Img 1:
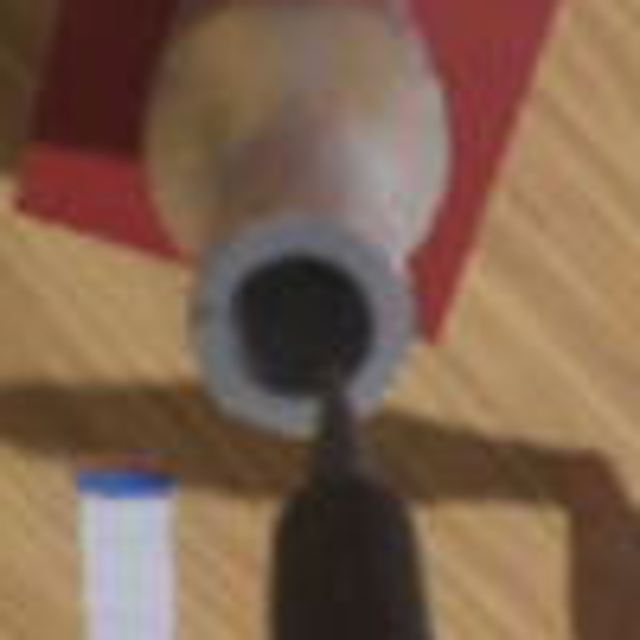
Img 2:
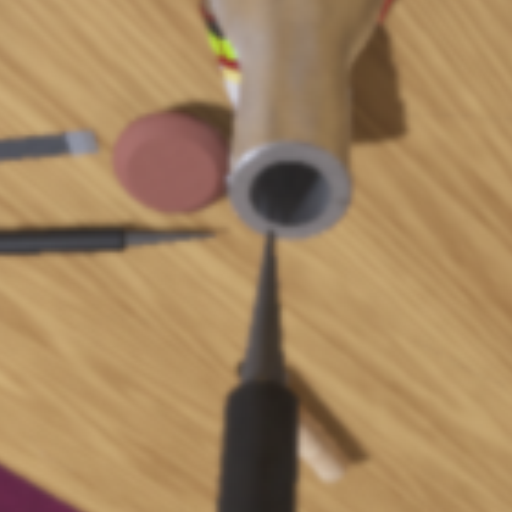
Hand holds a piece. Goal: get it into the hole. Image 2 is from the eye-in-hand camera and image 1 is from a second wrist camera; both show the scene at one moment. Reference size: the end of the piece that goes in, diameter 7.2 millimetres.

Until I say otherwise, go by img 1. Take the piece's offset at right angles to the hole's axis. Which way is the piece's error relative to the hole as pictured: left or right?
Right
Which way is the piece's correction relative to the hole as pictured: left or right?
Left
